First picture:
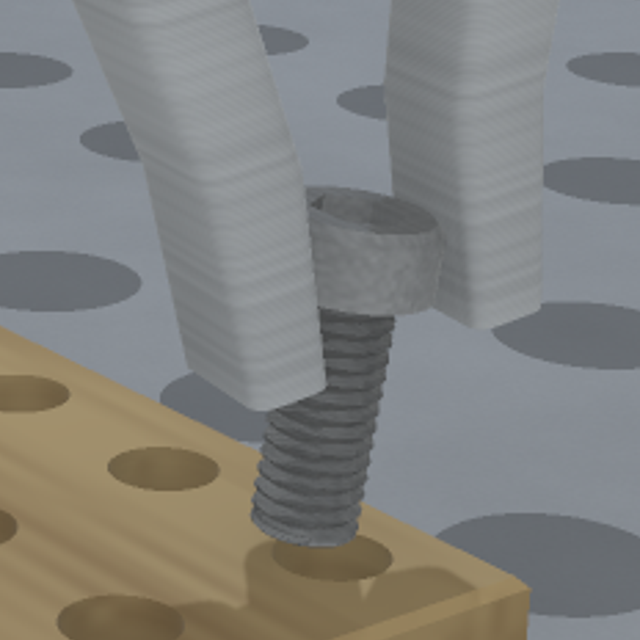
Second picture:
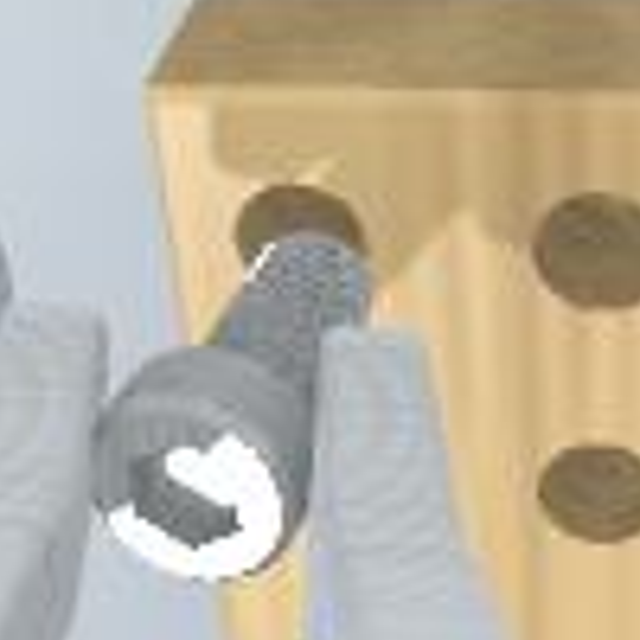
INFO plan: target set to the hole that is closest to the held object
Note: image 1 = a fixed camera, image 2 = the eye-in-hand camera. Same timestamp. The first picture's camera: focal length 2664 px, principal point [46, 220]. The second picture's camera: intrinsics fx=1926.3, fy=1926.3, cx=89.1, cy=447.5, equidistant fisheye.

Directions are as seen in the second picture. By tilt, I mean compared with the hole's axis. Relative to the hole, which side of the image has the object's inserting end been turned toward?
Right
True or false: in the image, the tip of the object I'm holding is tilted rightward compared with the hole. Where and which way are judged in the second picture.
True
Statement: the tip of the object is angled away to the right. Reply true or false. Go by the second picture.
true
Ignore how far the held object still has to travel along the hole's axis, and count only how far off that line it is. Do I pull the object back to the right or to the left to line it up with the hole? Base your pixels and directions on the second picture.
left
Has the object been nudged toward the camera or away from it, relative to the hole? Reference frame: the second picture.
Away from it
